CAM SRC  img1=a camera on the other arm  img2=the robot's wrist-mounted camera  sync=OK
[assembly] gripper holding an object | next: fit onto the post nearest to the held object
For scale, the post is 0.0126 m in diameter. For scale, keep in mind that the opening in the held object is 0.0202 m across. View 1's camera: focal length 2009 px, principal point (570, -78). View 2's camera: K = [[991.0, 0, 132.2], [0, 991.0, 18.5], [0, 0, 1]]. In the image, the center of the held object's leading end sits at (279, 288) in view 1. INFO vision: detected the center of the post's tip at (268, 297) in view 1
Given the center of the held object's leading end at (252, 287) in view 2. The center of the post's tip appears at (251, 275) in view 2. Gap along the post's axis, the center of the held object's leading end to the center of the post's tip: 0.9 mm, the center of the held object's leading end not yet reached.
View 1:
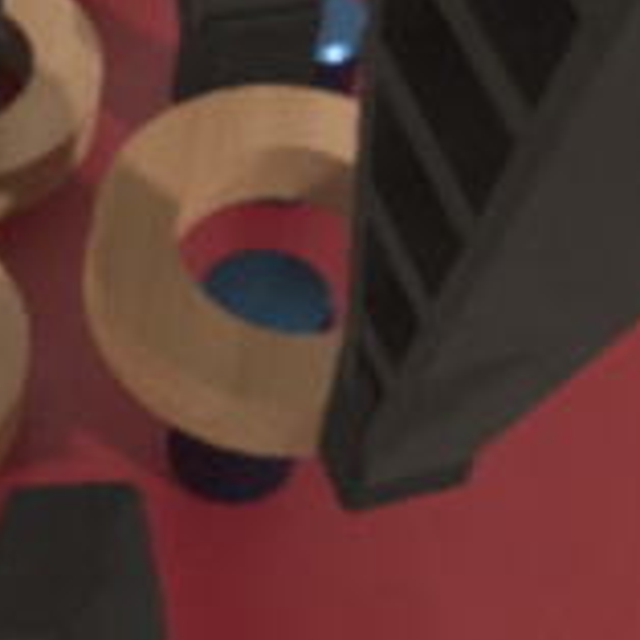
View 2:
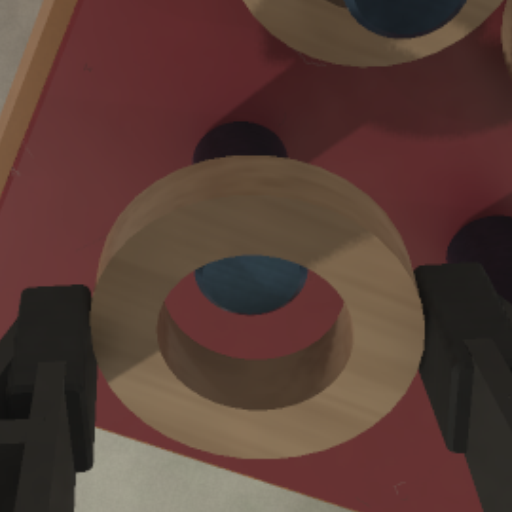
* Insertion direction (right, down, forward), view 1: [-0.24, 0.74, 0.63]
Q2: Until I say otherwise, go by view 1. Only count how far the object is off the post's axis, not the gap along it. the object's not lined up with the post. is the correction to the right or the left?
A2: to the left
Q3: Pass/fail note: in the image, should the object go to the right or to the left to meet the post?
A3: To the left
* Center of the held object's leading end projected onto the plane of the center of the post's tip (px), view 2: (252, 282)
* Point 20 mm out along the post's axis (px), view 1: (303, 147)
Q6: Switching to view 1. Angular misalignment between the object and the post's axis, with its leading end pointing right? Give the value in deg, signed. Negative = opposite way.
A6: -1
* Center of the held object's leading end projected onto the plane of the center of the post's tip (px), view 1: (278, 294)
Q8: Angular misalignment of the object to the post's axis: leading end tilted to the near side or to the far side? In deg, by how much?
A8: 2° to the far side
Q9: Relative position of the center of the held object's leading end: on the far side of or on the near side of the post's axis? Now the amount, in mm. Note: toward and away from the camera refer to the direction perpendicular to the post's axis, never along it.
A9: 0.5 mm to the far side
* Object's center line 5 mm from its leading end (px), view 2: (253, 318)
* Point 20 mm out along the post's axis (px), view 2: (265, 413)
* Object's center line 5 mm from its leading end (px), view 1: (288, 254)
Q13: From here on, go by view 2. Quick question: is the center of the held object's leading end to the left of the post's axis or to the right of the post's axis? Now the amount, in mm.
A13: 0.0 mm
